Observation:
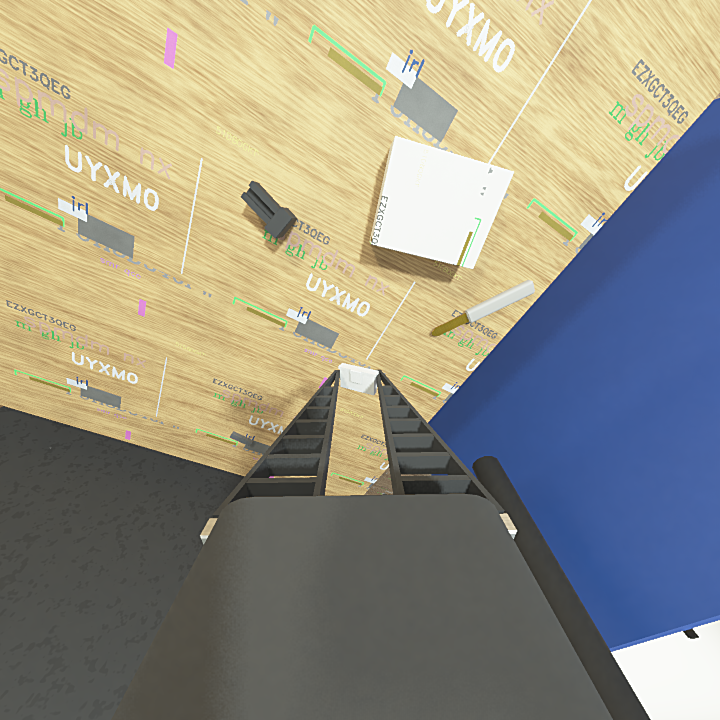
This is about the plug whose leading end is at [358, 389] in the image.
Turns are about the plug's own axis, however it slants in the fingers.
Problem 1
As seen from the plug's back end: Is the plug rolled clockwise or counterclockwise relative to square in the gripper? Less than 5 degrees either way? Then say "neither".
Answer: clockwise
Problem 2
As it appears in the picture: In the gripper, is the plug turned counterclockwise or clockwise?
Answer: clockwise
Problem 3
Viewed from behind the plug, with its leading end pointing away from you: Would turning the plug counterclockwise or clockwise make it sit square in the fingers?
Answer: counterclockwise
